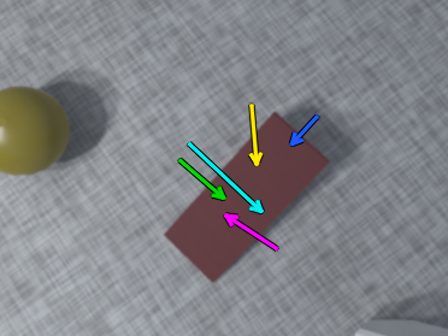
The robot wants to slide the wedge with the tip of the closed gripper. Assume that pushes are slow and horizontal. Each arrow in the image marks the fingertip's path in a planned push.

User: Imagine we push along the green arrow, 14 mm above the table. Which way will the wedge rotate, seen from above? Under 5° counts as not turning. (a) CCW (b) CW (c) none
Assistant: a
